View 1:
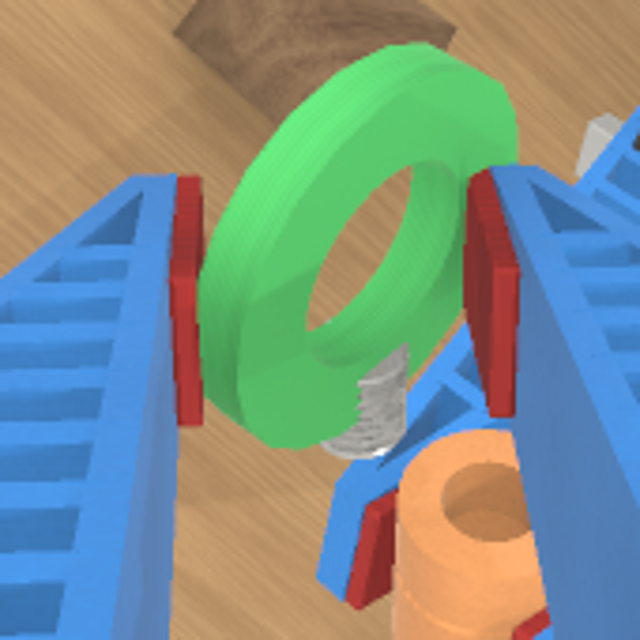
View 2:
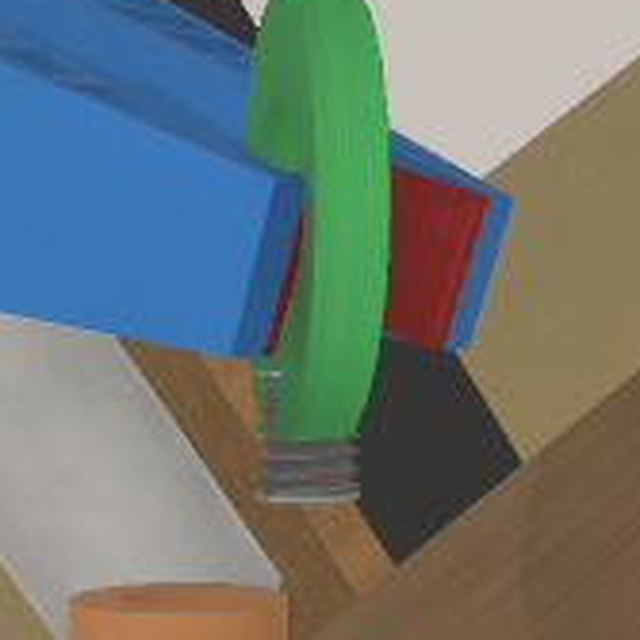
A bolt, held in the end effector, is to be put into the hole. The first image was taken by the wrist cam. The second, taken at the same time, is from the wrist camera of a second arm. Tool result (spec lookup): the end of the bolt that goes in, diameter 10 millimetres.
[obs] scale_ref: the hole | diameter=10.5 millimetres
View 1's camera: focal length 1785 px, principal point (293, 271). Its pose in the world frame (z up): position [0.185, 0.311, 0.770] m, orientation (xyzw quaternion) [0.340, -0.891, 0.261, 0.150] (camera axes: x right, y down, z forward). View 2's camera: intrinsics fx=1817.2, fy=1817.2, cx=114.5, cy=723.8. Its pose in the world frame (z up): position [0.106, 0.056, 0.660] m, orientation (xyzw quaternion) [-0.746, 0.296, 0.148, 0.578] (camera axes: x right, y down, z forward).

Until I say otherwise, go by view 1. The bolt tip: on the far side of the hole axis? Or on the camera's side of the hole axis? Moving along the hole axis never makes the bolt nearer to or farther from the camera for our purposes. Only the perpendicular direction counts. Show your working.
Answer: View 1: tip at (357, 425), hole at (491, 501)
View 2: tip at (307, 499), hole at (178, 597)
Let g be the gap along the axis, d the offset away from view 1's camera, and s the offset to the right in view 1
s ≈ -14.2 mm
In view 1 it looks 6.1 mm out along the axis: 0.62 g + 0.78 d + 0.05 s = 6.1
In view 2 it looks 8.8 mm out along the axis: 0.99 g - 0.1 d - 0.1 s = 8.8
Solving: g = 7.7 mm, d = 2.6 mm
Answer: Far side

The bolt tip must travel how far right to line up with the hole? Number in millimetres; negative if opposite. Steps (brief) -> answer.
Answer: Tip at (357, 425), hole at (491, 501)
Gap along the axis ≈ 7.8 mm
Pushed straight in, it lands at (356, 473)
Its miss has a component of 136.5 px left
Scale that way ≈ 9.59 px/mm
Offset = 136.5 / 9.59 = 14.2 mm
Answer: 14.2
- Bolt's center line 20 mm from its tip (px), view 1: (360, 287)
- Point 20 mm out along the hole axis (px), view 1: (505, 372)
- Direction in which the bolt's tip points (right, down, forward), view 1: [0.01, 0.71, 0.70]
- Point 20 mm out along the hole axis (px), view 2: (175, 368)
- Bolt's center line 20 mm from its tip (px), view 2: (307, 276)
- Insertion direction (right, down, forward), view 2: [0.02, 0.98, 0.21]
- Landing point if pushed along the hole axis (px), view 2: (306, 582)
